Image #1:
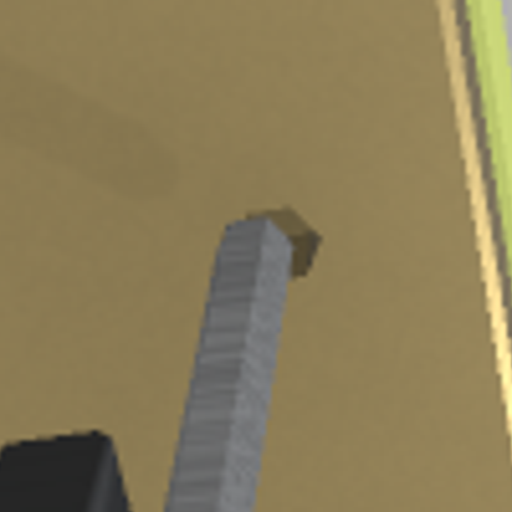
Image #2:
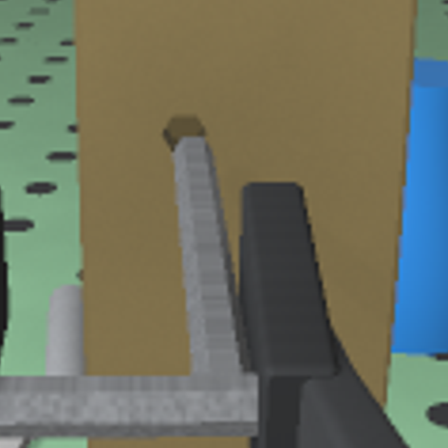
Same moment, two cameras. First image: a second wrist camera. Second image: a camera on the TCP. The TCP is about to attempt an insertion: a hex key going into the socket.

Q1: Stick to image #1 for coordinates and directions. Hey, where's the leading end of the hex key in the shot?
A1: (254, 247)
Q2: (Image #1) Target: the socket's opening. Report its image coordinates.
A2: (276, 245)
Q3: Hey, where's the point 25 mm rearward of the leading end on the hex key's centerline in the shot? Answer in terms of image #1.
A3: (214, 474)
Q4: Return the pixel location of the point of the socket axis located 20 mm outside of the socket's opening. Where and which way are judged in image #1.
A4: (259, 415)
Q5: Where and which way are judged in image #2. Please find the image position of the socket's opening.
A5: (184, 134)
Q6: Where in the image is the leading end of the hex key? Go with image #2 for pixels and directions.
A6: (192, 151)
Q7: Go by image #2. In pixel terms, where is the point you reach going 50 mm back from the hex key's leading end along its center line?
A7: (219, 349)
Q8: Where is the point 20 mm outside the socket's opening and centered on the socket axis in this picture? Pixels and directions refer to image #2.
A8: (186, 193)
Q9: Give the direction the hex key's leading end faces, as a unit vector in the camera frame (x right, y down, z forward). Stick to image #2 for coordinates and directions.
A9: [-0.03, -0.40, 0.91]
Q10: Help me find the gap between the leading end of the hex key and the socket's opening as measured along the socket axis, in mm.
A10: 2.6 mm
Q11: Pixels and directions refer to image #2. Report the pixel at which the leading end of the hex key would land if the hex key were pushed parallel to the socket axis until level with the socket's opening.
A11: (192, 144)
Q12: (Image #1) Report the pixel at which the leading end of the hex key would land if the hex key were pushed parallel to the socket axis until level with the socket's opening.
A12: (257, 228)
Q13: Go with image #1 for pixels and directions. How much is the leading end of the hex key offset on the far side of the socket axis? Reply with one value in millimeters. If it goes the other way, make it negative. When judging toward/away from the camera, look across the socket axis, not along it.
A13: -1.0
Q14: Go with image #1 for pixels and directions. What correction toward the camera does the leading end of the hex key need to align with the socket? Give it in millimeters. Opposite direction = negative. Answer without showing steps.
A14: -1.0
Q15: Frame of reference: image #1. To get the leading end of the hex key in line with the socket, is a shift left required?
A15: No
